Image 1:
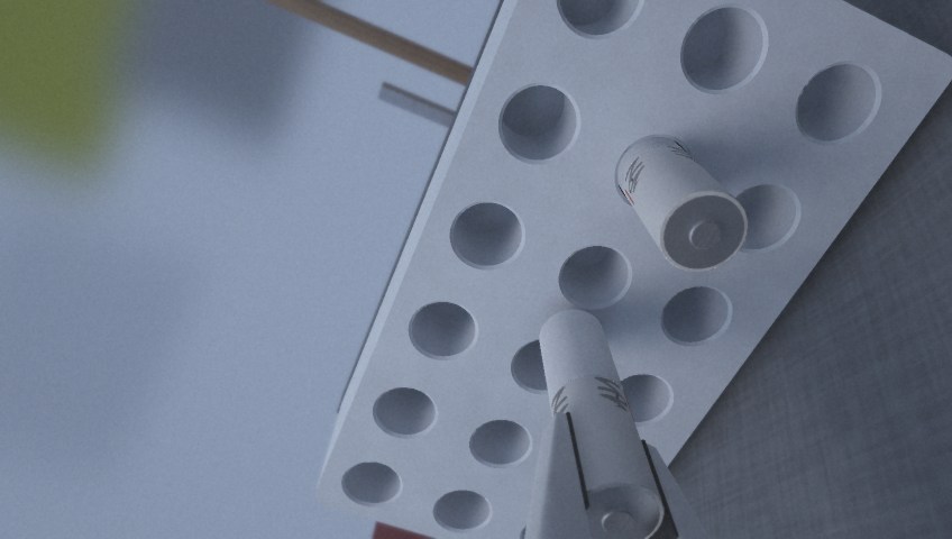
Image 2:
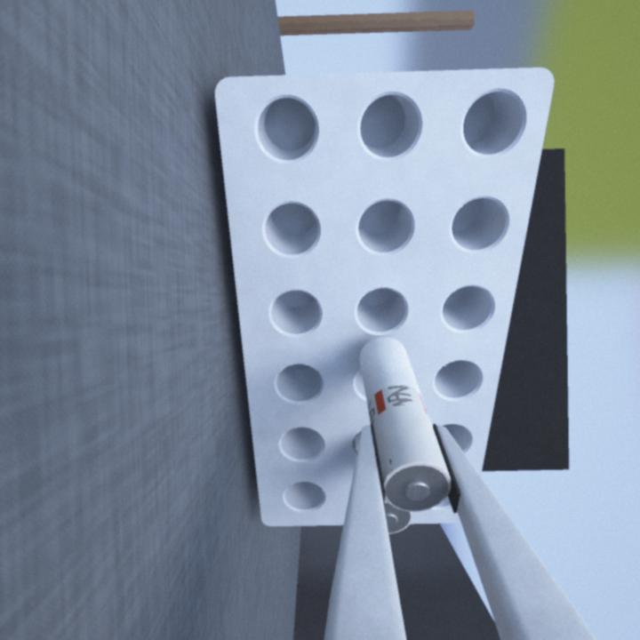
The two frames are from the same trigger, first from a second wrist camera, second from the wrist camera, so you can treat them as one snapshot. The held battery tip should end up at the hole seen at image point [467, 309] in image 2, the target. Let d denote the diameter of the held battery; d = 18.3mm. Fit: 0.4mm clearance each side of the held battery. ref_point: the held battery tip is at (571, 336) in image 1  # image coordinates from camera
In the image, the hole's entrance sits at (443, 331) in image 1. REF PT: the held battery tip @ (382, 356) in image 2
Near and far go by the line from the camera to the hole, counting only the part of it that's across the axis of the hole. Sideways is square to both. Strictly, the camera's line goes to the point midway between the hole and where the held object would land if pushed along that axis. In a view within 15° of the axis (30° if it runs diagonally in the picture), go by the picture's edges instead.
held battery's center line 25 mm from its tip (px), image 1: (584, 390)
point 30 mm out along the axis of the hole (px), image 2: (495, 350)
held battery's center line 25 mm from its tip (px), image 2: (392, 396)
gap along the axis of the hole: 6.6 mm
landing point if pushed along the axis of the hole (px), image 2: (380, 348)
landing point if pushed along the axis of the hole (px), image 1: (568, 324)
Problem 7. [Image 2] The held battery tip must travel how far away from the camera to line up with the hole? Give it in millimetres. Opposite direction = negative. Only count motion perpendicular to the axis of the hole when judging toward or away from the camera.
-0.8
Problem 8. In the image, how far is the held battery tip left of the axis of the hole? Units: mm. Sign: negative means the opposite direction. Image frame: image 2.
36.9
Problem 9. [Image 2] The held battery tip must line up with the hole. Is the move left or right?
right
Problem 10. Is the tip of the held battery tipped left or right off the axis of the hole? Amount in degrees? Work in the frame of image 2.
0 degrees
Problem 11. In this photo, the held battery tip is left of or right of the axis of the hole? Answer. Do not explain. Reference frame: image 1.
right
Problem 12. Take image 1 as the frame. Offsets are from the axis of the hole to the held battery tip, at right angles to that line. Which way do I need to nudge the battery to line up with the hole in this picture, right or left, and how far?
Left, 36.9 mm
